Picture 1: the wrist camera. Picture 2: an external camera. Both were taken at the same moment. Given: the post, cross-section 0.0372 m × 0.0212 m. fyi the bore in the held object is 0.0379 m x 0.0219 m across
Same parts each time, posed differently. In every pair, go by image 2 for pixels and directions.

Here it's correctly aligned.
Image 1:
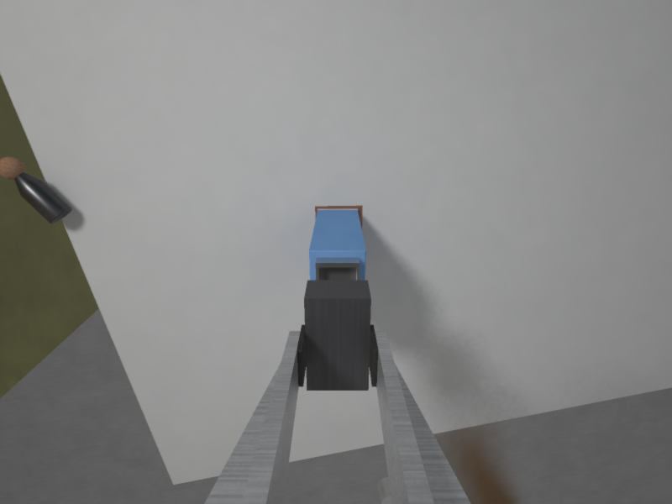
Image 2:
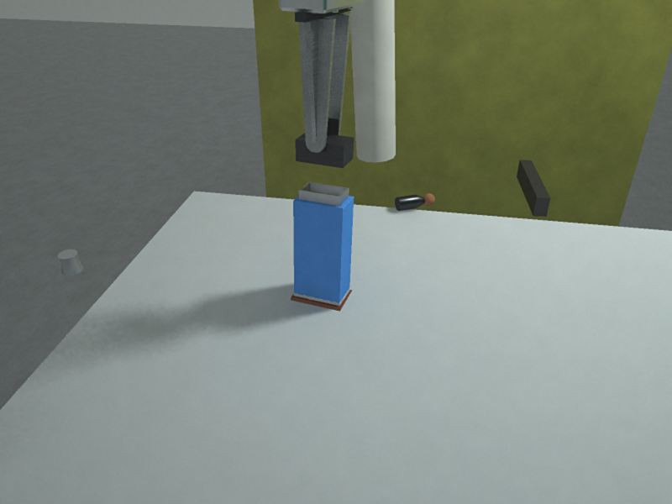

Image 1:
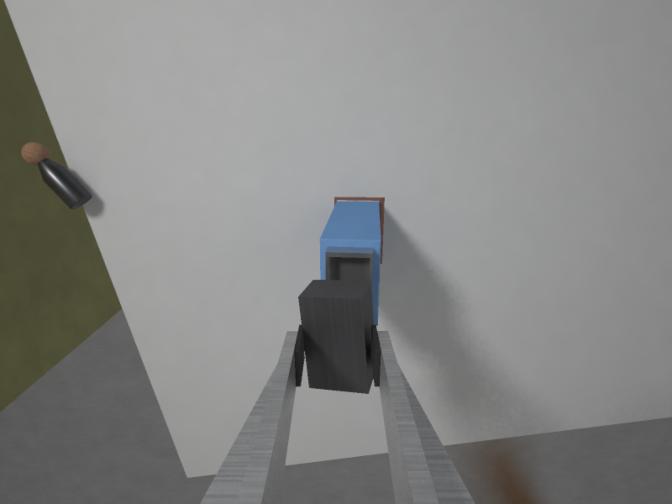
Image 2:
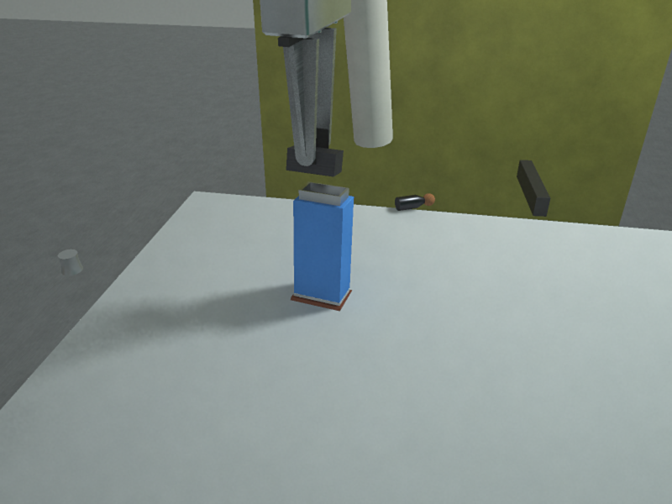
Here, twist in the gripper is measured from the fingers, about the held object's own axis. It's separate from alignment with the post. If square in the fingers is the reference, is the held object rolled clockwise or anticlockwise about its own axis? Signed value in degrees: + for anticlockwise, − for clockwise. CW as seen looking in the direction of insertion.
4.8

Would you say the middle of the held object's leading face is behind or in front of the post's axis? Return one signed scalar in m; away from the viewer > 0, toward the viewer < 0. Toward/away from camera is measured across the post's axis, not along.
0.004

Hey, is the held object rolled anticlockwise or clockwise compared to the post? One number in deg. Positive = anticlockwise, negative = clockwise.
4.8

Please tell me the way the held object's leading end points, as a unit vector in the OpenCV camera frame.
[-0.09, 0.95, 0.31]
